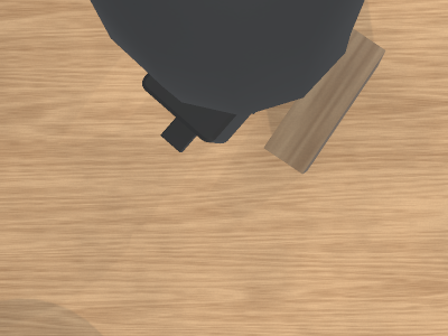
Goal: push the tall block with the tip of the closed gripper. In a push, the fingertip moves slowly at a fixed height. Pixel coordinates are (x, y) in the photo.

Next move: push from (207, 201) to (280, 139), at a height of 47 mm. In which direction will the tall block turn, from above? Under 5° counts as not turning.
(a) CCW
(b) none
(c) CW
b
